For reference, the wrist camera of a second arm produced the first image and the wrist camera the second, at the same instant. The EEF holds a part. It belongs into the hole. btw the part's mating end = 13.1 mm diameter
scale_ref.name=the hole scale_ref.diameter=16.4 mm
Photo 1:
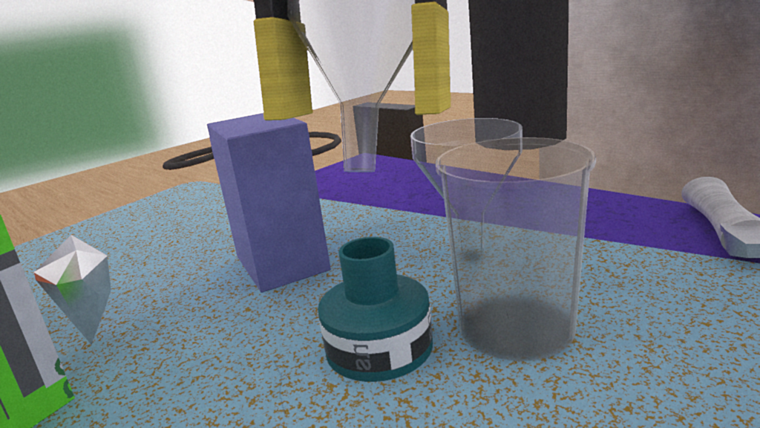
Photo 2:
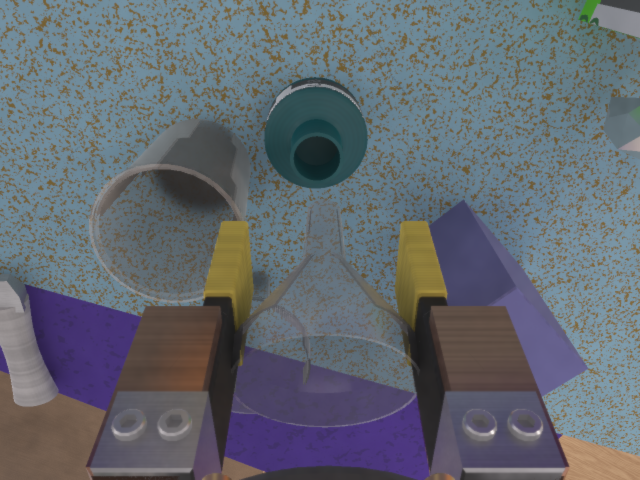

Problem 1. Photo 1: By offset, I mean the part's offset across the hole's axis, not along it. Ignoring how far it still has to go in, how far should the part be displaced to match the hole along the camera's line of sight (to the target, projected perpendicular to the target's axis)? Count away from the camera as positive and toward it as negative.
-9.0 mm

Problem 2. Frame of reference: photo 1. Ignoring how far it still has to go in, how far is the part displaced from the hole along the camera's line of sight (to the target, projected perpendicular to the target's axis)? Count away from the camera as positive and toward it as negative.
+9.0 mm

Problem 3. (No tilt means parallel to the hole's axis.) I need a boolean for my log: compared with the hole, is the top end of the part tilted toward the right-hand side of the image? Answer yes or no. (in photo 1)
yes

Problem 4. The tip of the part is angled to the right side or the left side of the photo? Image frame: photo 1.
It is angled to the left side.

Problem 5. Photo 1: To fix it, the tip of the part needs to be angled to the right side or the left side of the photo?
It needs to be angled to the right side.

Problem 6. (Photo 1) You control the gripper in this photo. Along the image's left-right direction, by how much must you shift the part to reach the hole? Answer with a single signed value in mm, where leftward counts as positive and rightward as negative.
+1.2 mm

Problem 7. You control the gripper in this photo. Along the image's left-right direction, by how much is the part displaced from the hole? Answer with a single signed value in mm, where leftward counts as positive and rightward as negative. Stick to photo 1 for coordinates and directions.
-1.2 mm

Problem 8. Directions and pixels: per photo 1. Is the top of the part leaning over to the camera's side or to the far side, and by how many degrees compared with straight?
To the far side, 19 degrees.
